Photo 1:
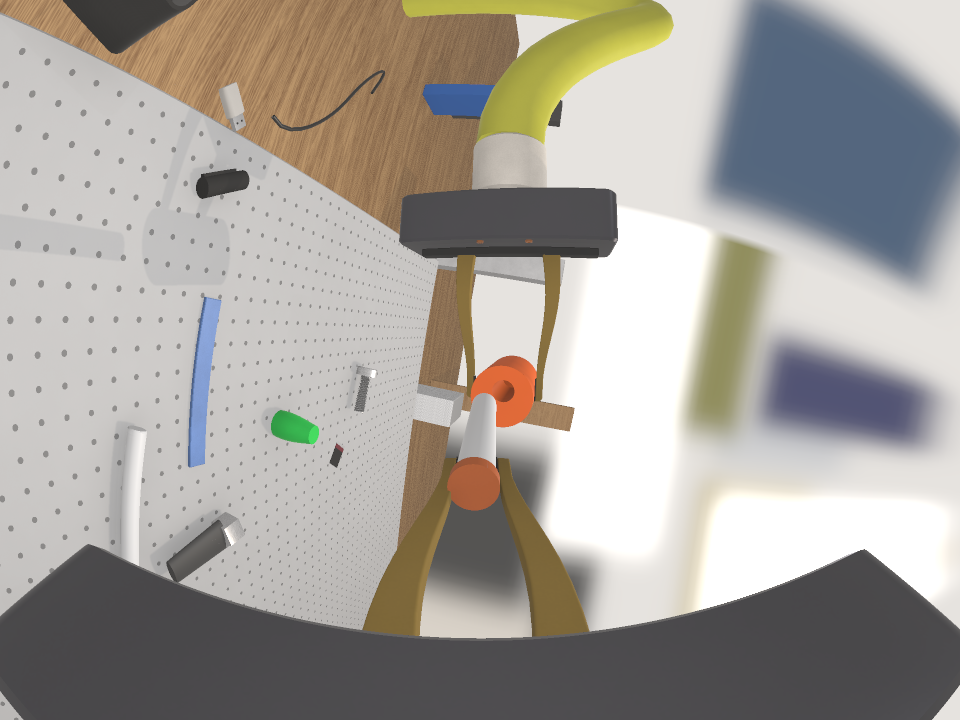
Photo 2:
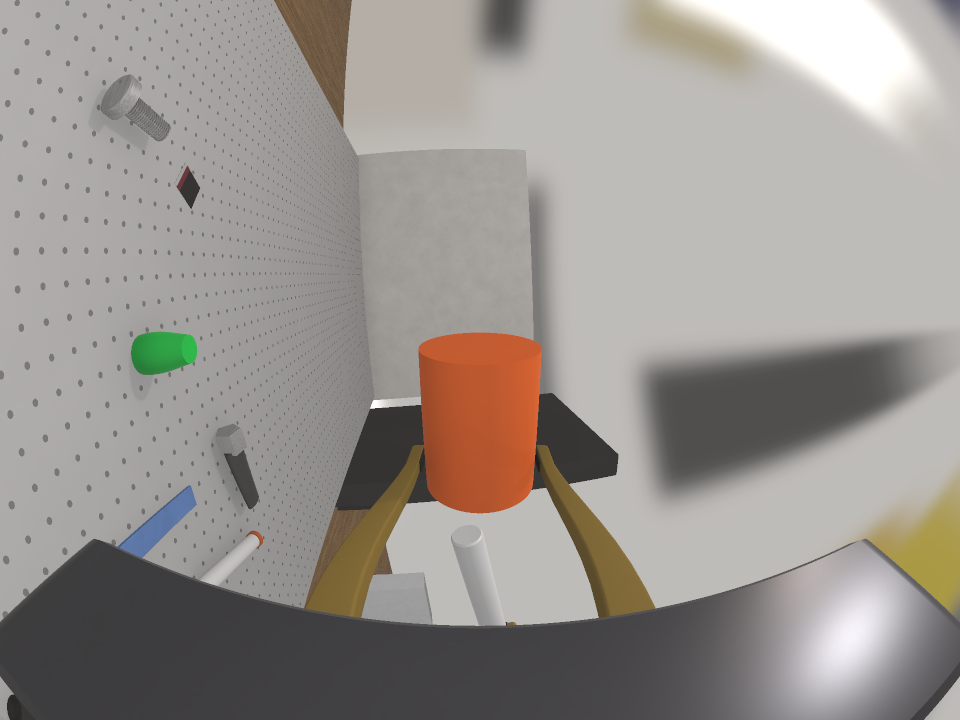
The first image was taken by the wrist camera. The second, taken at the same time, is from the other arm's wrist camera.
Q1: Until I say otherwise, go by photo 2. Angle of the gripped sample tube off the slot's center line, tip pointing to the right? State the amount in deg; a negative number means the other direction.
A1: -9.8
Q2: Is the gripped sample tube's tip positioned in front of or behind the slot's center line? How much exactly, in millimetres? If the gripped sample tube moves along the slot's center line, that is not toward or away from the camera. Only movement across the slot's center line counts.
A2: Behind, 2.5 mm
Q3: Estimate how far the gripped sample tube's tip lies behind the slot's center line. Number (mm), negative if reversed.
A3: +2.5
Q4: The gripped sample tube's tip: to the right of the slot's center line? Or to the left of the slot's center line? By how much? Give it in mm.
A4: Left, 7.3 mm
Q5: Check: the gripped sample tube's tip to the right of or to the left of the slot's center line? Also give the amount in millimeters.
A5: Left, 7.3 mm
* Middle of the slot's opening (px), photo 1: (503, 391)
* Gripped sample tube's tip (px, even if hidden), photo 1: (484, 404)
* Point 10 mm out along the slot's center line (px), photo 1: (500, 394)
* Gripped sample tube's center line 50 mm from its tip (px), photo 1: (481, 429)
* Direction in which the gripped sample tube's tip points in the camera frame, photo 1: [0.04, -0.14, 0.99]
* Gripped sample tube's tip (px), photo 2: (466, 534)
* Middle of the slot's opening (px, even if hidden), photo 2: (482, 485)
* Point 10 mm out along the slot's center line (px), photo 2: (482, 504)
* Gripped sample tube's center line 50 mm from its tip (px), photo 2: (484, 597)
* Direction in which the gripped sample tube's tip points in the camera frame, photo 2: [-0.17, -0.94, -0.29]
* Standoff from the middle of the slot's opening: 30.4 mm
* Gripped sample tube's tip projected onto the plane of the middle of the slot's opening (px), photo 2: (465, 482)
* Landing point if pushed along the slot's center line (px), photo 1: (492, 393)
